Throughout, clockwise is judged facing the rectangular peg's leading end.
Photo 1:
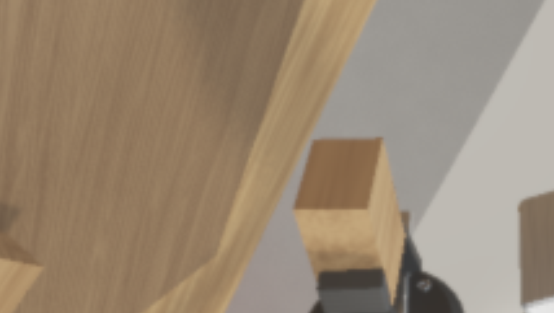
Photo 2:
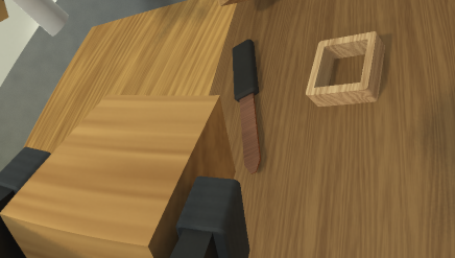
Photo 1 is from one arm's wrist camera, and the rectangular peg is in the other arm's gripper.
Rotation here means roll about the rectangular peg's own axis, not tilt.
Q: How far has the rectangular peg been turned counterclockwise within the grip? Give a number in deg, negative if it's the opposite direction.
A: -4.4
